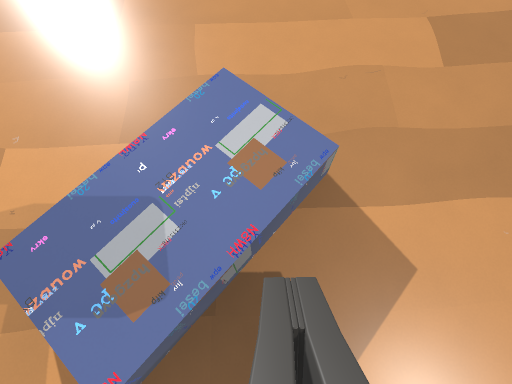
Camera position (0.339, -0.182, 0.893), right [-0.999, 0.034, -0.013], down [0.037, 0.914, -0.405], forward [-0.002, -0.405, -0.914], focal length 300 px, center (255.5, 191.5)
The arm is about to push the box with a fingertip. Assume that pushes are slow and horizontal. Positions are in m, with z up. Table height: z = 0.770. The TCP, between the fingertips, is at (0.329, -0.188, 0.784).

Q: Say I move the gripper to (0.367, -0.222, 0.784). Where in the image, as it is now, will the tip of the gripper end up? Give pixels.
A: (185, 214)

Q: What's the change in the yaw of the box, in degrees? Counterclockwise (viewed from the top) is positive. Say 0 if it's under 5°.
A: 0

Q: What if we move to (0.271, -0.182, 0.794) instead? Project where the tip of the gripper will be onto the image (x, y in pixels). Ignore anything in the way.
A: (484, 314)
